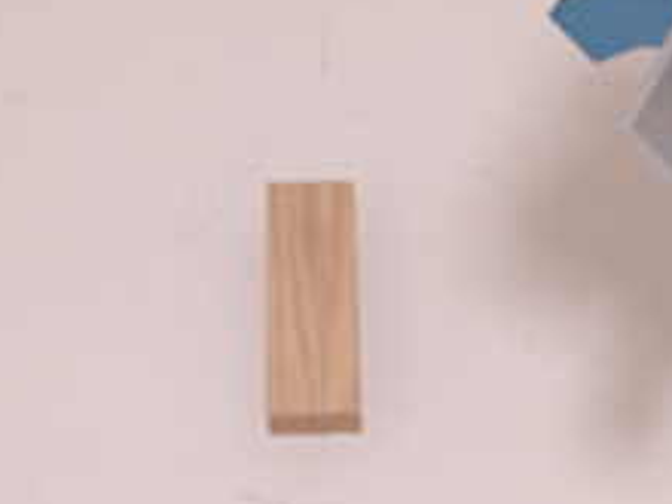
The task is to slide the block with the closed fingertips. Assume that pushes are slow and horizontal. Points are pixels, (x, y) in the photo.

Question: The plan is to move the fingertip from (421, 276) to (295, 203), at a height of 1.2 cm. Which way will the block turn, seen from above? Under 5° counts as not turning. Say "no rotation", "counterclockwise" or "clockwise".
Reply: counterclockwise
